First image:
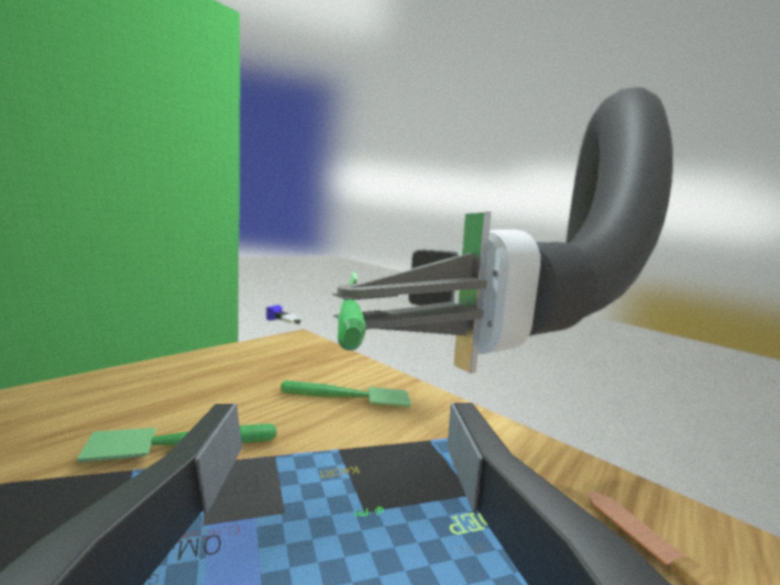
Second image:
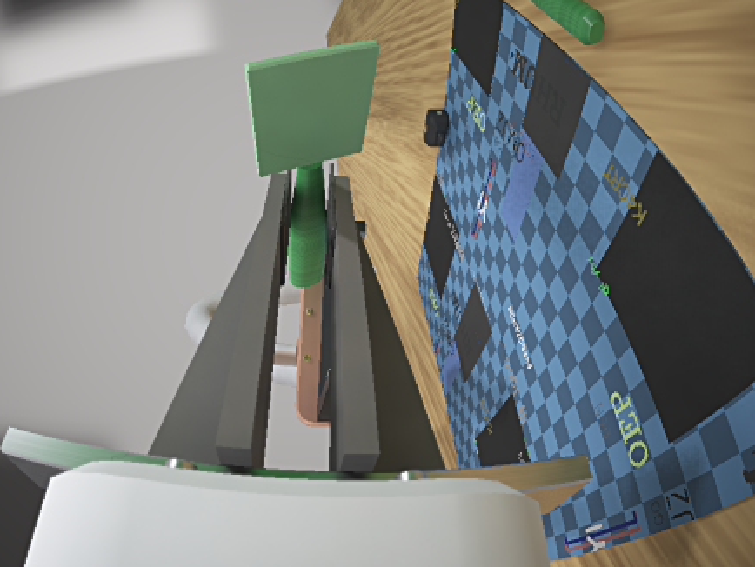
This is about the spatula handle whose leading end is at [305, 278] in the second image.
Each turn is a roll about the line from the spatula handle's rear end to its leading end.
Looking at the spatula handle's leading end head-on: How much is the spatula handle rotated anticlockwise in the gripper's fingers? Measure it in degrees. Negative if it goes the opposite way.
-20
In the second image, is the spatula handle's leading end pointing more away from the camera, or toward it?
away
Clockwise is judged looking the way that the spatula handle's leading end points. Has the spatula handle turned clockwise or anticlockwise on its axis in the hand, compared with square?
anticlockwise
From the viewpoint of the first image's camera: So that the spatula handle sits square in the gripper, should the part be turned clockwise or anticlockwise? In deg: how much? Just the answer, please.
anticlockwise, 20°
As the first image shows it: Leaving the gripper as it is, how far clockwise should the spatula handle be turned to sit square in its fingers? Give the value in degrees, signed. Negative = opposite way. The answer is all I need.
-20
